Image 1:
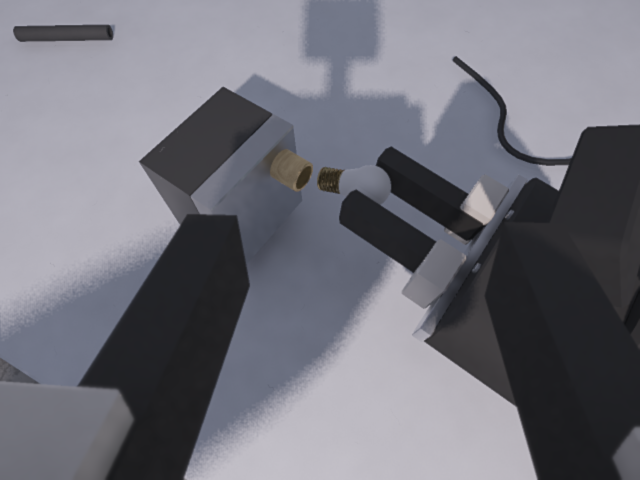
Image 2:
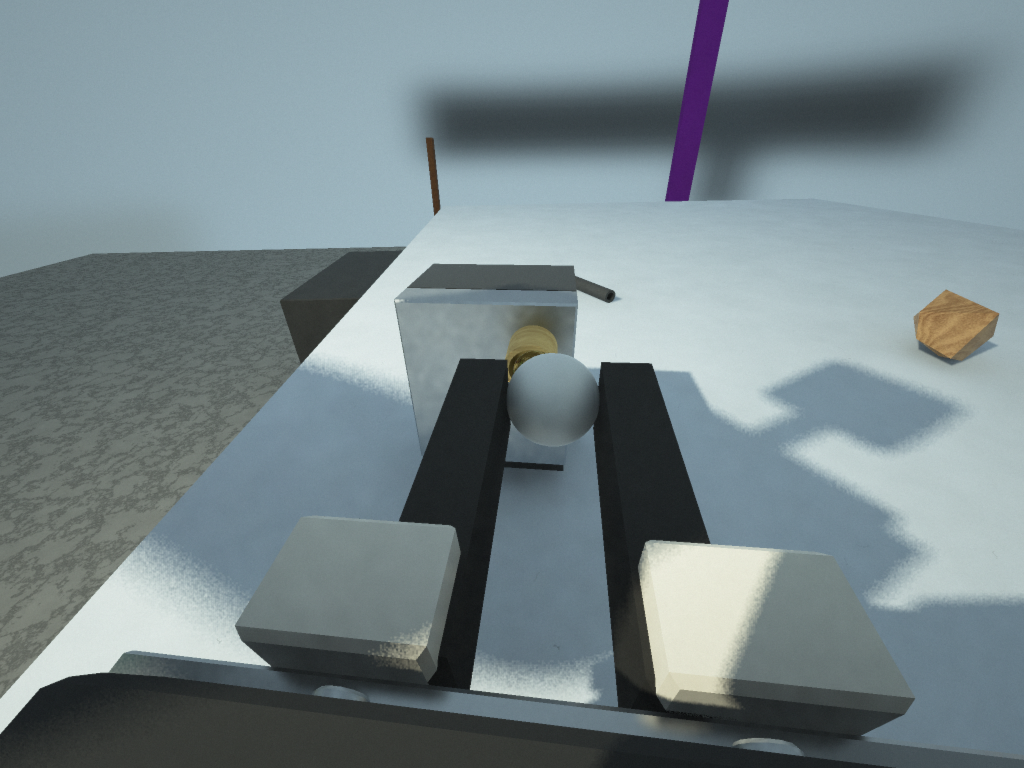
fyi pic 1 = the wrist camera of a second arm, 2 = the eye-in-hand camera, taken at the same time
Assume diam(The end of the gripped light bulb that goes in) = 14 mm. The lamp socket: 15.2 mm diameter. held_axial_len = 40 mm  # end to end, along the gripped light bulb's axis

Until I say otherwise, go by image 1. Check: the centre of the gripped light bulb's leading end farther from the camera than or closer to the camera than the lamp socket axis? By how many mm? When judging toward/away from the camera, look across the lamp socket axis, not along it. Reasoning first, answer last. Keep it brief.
Image 1: leading end at [322, 178], lamp socket at [303, 177]
Image 2: leading end at [533, 371], lamp socket at [530, 370]
Let g be the gap along the axis, d the offset away from image 1's camera, and s the offset downward in image 1
s ≈ -4.8 mm
In image 1 it looks 9.2 mm out along the axis: 0.92 g + 0.39 d = 9.2
In image 2 it looks 1.3 mm across the axis (right is positive): 0.58 d - 0.82 s = 1.3
Solving: g = 11.9 mm, d = -4.5 mm
So: Closer, 4.5 mm

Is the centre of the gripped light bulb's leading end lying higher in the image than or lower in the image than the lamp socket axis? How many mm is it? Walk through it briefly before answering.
Leading end at [322, 178], lamp socket at [303, 177]
Gap along the axis ≈ 12.0 mm
Pushed straight in, it lands at [305, 168]
Its miss has a component of 8.4 px up in the image
Scale that way ≈ 1.74 px/mm
Offset = 8.4 / 1.74 = 4.8 mm
So: Higher, 4.8 mm

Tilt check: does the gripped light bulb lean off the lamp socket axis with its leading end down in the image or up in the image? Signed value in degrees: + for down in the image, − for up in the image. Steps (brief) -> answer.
Leading end at [322, 178]
30 mm back along its center line: [371, 187]
If it were straight, that would be at [366, 204]
The difference has a component of 17.3 px up in the image
At about 1.88 px/mm, that's 17.3 / 1.88 = 9.2 mm
Its back end leans asin(9.2 / 30) = 18° that way, so its leading end points down in the image
So: +18

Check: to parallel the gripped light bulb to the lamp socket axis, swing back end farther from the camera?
Yes
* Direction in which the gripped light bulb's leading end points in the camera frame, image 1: [-0.88, -0.22, 0.43]
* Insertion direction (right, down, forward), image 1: [-0.81, -0.52, 0.29]
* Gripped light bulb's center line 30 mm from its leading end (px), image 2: [553, 401]
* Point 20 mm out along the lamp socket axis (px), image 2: [525, 401]
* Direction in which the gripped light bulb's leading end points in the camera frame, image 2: [-0.10, -0.27, 0.96]
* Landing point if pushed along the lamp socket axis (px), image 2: [536, 354]

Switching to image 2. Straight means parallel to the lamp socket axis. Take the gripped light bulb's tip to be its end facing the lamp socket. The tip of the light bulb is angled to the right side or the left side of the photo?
It is angled to the left side.

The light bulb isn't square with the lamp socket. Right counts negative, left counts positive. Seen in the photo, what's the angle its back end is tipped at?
-10°
